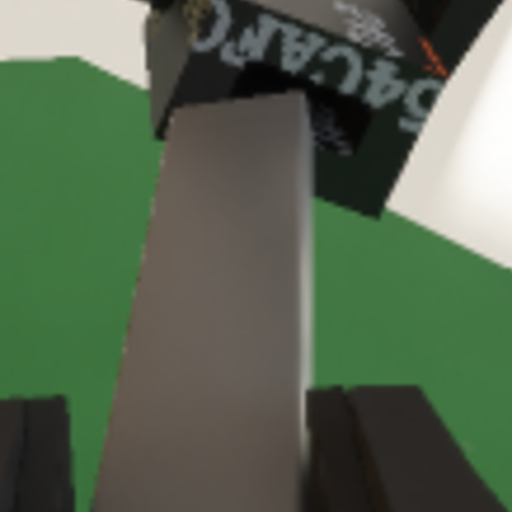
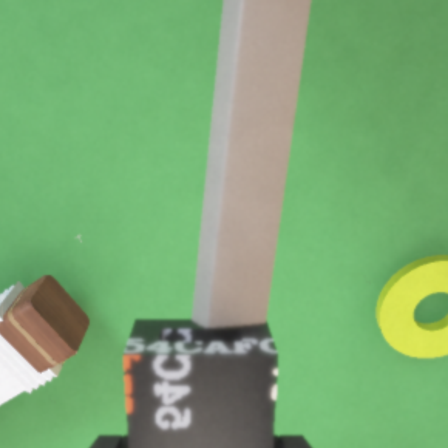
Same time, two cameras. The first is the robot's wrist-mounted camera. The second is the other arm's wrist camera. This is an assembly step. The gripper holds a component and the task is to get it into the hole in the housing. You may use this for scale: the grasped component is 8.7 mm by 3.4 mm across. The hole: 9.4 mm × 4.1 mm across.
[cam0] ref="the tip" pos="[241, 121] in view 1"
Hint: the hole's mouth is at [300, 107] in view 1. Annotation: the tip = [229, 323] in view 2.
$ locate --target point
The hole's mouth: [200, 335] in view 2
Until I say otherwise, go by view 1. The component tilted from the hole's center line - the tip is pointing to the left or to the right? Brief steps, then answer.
Tip at [241, 121]
30 mm back along its center line: [216, 376]
If it were straight, that would be at [296, 356]
The difference has a component of 82.3 px to the left
At about 21.22 px/mm, that's 82.3 / 21.22 = 3.9 mm
Its tail end leans asin(3.9 / 30) = 7° that way, so its tip points to the right
=> Right

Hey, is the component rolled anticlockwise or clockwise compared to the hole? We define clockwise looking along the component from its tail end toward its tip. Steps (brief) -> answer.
Across its tip, its midline runs from [175, 130] to [308, 112]
Matched to the hole, that would run from [179, 96] to [303, 147]
So it's rolled about 33° anticlockwise
=> Anticlockwise
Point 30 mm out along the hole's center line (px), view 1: [376, 335]
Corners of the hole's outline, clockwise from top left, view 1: [246, 55], [378, 105], [352, 158], [221, 110]
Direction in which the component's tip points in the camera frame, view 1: [0.09, -0.37, 0.93]
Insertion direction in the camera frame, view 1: [-0.03, -0.33, 0.94]
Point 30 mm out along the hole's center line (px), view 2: [200, 40]
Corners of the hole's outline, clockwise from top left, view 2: [161, 329], [240, 329], [243, 342], [158, 342]
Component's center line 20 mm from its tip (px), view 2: [250, 145]
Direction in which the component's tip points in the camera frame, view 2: [-0.10, 0.96, 0.28]
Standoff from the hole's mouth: 0.7 mm
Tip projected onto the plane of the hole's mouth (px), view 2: [229, 329]
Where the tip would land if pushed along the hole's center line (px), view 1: [240, 117]

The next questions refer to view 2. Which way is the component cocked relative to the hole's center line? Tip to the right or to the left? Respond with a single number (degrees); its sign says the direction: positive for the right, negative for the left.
-6

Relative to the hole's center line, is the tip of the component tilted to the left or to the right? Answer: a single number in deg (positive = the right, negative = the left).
-6
